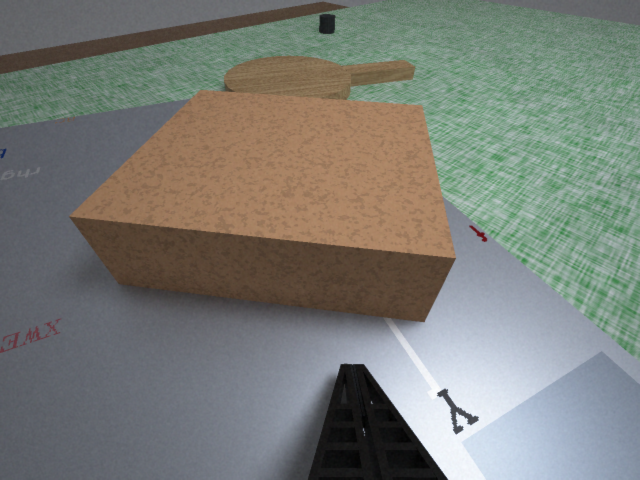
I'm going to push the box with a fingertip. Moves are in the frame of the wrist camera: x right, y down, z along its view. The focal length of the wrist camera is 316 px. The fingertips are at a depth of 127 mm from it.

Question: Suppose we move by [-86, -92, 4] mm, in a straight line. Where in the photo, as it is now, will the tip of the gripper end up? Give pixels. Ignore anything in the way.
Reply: [141, 141]

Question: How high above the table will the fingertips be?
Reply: 68 mm

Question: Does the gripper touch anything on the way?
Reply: Yes

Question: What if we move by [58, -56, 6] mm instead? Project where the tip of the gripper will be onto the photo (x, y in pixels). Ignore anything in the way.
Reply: [488, 230]
